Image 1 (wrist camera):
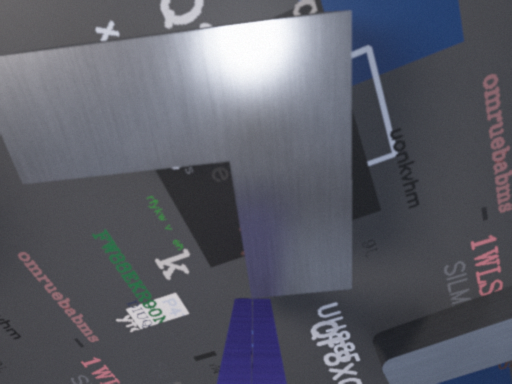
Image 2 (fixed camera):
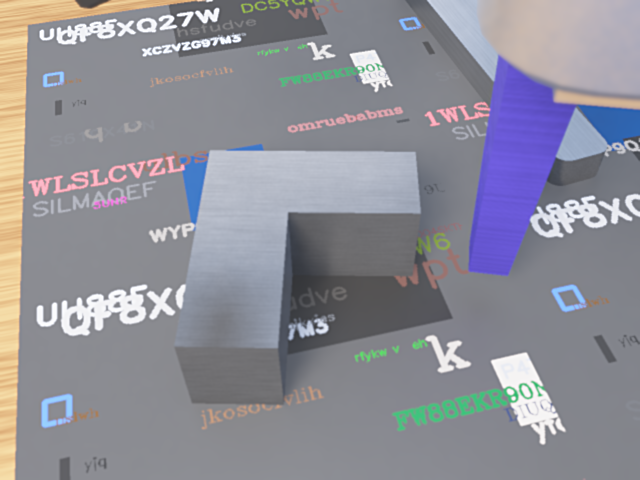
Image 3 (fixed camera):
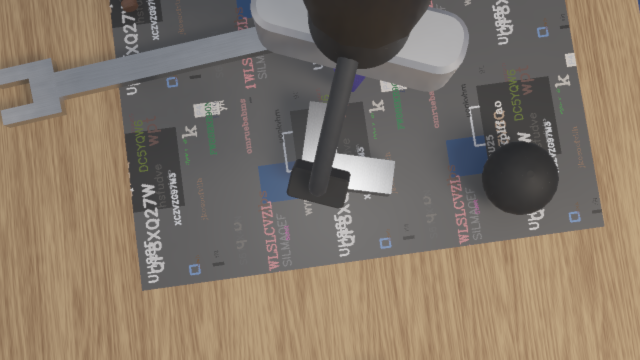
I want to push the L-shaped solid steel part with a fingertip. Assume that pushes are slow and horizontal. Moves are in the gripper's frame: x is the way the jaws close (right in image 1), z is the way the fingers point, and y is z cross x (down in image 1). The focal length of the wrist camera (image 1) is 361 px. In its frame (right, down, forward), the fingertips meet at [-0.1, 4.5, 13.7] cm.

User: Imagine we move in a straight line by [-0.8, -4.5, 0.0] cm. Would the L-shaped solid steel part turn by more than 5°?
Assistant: No
